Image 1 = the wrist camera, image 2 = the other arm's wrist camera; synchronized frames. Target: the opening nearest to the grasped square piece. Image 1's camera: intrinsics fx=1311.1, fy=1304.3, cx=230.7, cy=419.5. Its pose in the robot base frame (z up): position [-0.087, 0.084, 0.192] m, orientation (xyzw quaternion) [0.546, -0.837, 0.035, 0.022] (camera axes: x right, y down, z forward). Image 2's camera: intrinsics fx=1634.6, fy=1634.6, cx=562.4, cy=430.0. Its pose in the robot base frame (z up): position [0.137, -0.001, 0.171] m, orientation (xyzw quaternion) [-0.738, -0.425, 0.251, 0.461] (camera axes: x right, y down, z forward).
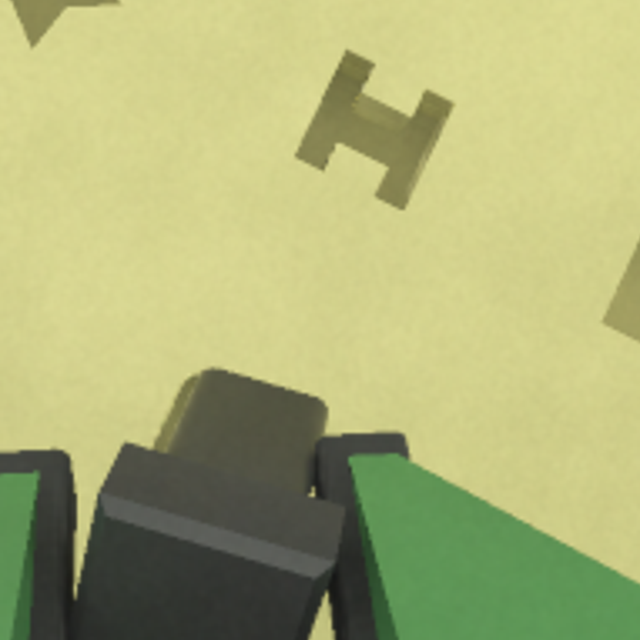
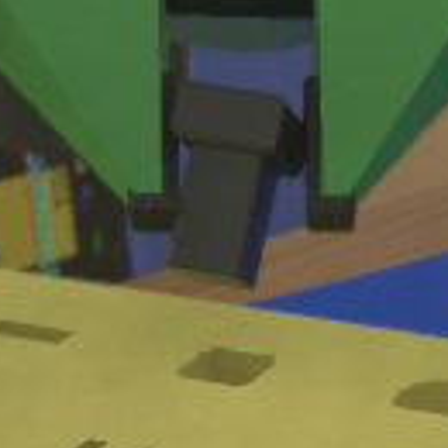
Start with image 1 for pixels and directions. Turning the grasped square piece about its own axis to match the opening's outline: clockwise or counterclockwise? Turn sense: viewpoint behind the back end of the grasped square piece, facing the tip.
clockwise
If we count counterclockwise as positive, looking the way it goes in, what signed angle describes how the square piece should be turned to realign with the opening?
-10.6°
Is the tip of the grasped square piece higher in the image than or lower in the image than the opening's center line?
higher
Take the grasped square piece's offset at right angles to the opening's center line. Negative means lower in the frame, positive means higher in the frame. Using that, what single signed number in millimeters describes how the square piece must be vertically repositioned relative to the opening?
-1.0 mm
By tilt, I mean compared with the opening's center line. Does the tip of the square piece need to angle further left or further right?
Further left
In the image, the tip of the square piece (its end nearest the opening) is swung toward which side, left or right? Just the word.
right
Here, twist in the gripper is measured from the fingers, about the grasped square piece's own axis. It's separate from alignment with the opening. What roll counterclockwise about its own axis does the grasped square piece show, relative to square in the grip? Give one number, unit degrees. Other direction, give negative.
-15.3
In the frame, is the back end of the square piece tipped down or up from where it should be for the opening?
down
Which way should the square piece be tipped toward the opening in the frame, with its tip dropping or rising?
dropping
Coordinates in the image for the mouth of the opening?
[221, 449]
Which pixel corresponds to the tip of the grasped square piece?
[251, 437]
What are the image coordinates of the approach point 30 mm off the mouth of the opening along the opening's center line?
[248, 445]
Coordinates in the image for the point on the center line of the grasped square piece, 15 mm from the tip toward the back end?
[220, 529]
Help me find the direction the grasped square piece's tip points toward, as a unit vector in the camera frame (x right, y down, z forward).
[0.17, -0.46, 0.87]
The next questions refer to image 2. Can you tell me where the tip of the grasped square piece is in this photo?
[210, 278]
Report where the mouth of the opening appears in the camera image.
[228, 365]
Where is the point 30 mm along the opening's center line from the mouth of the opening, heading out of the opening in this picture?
[214, 181]
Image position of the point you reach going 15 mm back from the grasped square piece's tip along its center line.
[230, 183]
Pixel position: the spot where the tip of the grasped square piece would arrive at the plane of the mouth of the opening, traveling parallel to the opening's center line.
[217, 368]
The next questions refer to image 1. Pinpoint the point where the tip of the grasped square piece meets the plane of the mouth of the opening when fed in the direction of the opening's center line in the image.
[237, 440]
